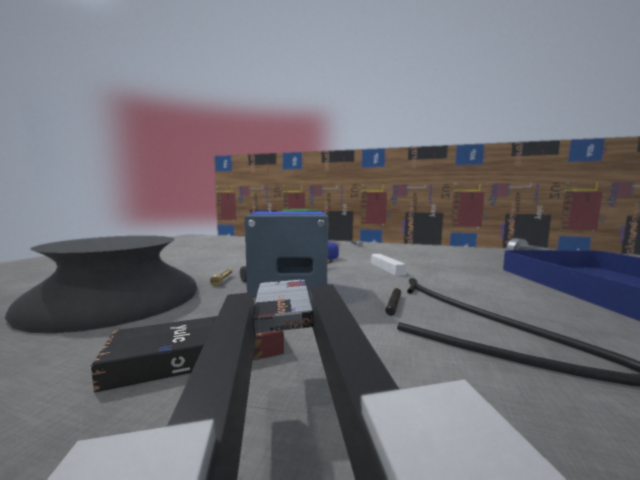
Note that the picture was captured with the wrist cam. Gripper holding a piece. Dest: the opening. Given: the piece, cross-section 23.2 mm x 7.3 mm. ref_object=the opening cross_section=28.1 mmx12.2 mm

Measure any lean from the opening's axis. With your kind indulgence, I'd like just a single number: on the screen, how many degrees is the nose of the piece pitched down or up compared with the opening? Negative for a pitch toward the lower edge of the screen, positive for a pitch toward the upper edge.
+2°
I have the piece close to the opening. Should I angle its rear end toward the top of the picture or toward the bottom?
Top
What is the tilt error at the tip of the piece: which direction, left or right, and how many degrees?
Left, 4°
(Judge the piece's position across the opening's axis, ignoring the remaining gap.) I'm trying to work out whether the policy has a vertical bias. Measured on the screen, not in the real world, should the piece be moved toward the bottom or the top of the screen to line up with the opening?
Bottom
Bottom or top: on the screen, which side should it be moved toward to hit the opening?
bottom
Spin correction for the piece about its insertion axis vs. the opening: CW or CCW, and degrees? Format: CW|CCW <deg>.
CW 3
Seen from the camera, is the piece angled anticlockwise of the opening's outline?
Yes
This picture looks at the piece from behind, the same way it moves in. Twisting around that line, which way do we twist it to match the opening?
Clockwise.
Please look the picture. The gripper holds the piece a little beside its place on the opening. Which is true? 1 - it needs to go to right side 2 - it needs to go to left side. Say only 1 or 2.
1
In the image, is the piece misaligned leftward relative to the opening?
Yes
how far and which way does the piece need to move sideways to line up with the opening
5.1 mm right
